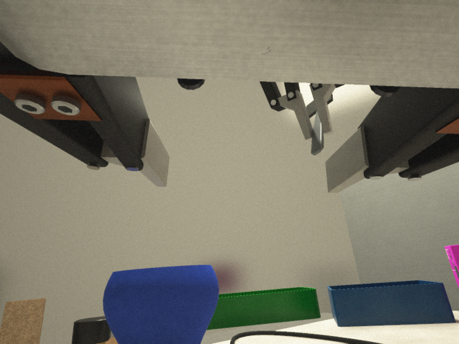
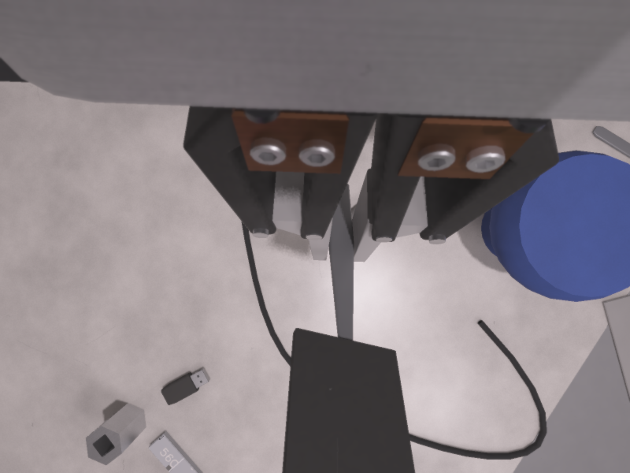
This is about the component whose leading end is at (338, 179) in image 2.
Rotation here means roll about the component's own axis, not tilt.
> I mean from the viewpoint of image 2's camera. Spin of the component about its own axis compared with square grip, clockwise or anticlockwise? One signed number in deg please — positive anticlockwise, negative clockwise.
-18
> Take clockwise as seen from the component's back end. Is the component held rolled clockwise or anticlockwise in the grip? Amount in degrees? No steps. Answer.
Clockwise, 18°
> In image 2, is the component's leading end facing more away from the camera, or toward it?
Away
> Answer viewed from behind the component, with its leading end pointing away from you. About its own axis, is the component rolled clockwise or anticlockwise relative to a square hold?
Clockwise
